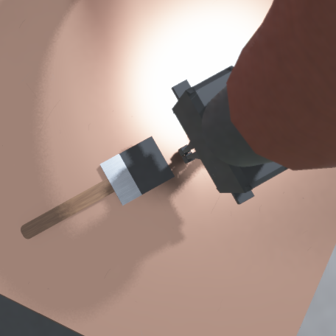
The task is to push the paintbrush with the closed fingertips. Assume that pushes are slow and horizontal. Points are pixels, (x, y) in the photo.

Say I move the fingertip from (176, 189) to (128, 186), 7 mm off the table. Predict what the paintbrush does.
It slides, and turns counterclockwise by about 10° (seen from above).
